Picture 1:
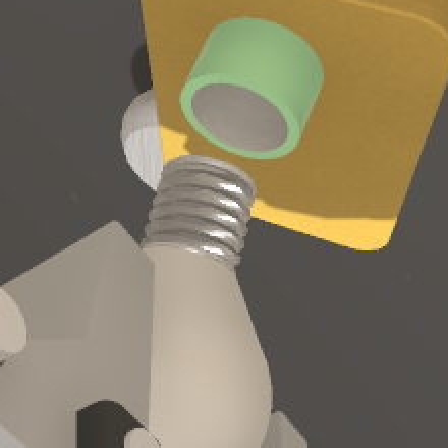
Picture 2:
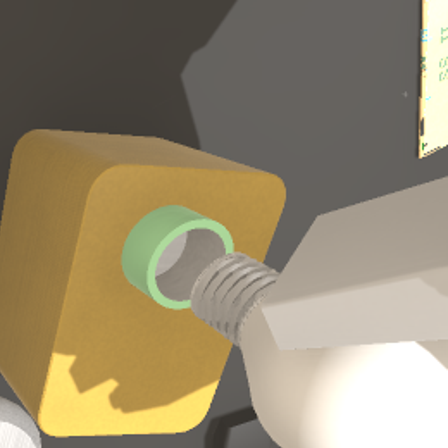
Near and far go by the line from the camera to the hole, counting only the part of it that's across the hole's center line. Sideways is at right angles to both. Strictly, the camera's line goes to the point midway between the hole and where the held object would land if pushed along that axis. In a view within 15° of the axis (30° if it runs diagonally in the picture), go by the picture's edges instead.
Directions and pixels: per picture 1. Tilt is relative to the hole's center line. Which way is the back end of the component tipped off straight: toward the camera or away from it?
The back end is tipped away from the camera.
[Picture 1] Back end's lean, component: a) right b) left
a
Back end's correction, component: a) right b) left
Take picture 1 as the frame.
b
